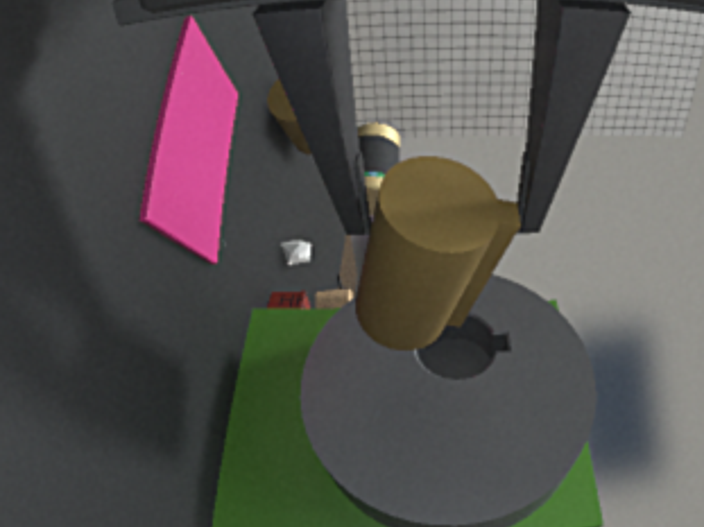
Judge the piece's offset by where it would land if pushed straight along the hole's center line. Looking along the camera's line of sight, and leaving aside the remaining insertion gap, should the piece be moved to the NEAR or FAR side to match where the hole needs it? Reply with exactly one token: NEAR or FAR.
FAR
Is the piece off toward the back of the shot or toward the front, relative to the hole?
Toward the front
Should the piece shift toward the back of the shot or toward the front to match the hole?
Toward the back
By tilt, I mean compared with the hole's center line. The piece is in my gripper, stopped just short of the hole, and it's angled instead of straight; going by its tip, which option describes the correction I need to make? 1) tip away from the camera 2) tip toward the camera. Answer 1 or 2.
2
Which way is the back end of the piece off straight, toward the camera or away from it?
Toward the camera, by 9°.
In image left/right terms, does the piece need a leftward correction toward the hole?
No
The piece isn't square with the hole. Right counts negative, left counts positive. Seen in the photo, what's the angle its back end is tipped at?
-14°
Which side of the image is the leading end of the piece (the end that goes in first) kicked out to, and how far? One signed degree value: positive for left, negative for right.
14°
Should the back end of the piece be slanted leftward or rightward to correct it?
It should be slanted leftward.
